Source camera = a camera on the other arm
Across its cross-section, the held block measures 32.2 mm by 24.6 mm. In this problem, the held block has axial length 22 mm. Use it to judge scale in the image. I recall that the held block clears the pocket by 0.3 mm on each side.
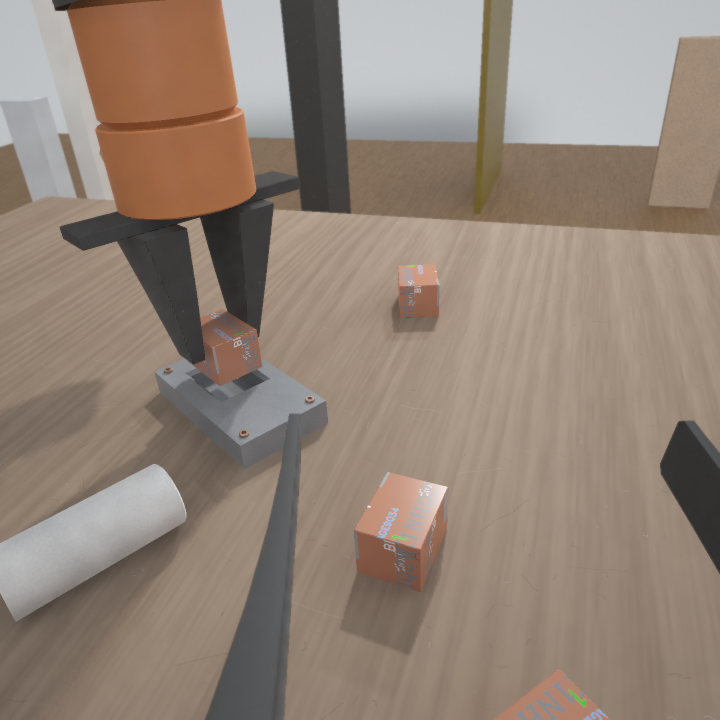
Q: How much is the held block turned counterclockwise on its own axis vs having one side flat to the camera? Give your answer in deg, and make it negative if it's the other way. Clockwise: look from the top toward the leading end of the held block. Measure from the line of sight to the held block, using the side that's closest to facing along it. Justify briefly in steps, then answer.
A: Across its leading end, its midline runs from (203, 374) to (245, 355)
Square to the camera, that would run from (200, 369) to (248, 360)
So it's rolled about 25° counterclockwise
Answer: 25

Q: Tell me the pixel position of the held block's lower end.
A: (224, 364)

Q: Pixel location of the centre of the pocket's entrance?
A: (226, 376)

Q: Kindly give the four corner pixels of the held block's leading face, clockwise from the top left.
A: (188, 362), (229, 344), (262, 367), (219, 386)

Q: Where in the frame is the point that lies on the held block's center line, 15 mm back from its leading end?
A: (219, 339)

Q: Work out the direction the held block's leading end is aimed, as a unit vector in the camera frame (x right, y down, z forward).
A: [0.05, 0.85, 0.52]

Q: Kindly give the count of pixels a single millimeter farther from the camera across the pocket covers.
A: 1.0

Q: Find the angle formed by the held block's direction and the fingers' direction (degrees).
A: 2

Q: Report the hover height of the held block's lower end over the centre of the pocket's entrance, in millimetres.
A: 7.1

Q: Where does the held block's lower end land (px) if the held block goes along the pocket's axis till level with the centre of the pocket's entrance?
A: (227, 376)
